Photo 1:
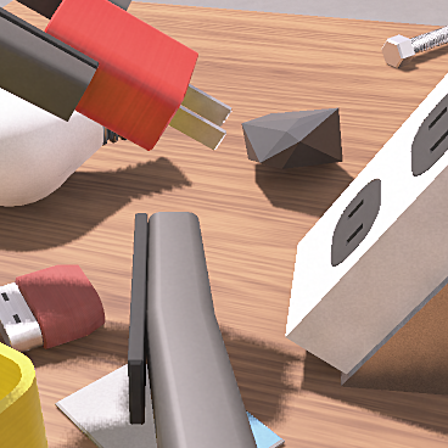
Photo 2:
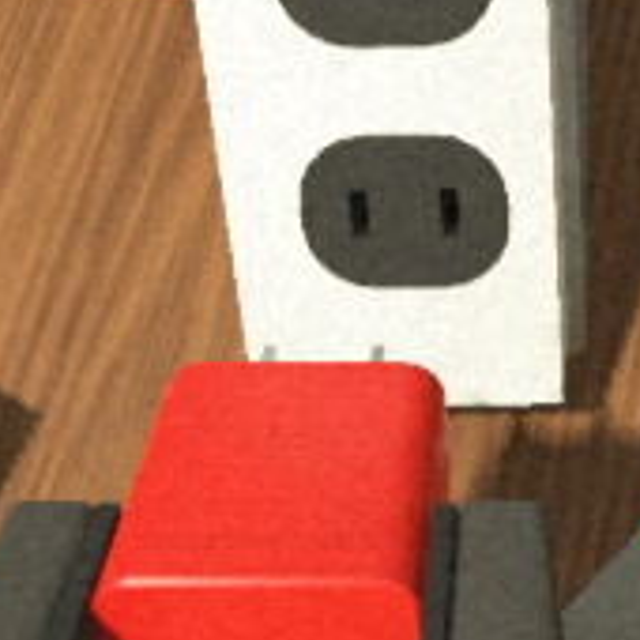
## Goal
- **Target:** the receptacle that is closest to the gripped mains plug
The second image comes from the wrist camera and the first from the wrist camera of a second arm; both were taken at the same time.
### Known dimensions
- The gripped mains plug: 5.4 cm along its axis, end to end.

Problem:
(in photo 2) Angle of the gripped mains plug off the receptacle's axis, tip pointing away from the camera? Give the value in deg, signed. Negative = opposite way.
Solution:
-1.3
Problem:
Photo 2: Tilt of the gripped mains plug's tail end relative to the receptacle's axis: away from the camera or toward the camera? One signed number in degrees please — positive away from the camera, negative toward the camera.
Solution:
1.3
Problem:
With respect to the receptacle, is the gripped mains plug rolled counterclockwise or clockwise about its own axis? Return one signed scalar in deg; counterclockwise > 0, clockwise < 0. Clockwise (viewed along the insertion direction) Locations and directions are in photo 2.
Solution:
-1.9
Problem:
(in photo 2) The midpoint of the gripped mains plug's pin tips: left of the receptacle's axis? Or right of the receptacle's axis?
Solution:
Left
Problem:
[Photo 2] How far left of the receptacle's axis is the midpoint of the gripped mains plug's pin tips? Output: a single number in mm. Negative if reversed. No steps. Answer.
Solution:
4.1
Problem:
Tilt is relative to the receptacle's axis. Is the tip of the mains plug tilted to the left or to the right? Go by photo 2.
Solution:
The tip is tilted to the left.
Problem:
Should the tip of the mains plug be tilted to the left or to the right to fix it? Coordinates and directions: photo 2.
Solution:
The tip should be tilted to the right.
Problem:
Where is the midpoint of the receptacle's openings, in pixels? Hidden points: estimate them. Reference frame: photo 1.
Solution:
(354, 221)
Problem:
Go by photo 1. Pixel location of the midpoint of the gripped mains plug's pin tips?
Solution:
(224, 129)
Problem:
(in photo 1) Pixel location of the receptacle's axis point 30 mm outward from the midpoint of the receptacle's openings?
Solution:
(264, 164)
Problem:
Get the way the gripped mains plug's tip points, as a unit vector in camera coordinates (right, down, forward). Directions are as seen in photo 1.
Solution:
[0.87, 0.47, 0.15]
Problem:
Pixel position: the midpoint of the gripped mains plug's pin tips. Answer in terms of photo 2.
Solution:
(326, 366)
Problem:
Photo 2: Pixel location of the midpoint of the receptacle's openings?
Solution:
(404, 214)
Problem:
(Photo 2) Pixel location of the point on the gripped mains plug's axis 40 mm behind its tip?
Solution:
(282, 573)
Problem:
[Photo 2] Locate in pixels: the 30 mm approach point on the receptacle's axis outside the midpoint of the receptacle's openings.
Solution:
(377, 313)
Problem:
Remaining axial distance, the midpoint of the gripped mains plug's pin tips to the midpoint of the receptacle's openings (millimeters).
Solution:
44.2 mm
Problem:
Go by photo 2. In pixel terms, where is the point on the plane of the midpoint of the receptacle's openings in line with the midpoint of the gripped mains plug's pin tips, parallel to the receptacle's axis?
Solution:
(374, 212)
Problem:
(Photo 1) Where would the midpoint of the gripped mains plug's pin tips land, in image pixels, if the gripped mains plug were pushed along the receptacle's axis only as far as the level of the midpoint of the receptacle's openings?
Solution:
(356, 212)
